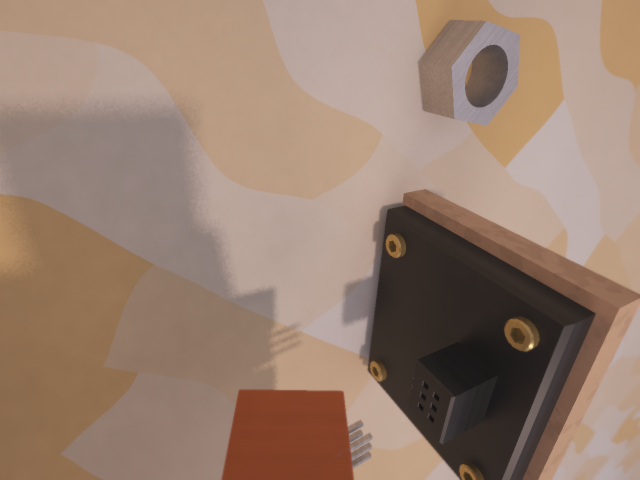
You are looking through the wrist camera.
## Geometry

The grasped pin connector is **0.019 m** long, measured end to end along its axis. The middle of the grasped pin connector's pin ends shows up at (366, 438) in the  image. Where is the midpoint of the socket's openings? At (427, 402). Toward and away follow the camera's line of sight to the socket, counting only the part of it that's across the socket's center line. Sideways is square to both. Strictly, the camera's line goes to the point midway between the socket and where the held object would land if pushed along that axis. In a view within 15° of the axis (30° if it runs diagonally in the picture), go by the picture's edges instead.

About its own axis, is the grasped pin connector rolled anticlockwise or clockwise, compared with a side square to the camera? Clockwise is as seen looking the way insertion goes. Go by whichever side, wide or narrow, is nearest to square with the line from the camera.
Anticlockwise
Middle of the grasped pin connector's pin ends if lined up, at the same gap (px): (373, 429)
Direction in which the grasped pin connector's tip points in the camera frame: [0.87, -0.29, 0.39]

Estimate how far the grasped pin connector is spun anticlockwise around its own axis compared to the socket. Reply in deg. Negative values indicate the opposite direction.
-2

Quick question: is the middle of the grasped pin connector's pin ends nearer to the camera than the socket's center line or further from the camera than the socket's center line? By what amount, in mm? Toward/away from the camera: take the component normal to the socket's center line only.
Further, 4.0 mm

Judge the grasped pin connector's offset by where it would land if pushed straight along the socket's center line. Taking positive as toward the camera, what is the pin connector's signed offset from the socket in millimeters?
-4.0 mm

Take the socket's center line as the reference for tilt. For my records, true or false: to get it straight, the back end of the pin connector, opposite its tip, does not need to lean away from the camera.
True

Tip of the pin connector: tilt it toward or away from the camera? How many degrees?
Away, 5°
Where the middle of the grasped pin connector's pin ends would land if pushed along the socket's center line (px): (418, 412)
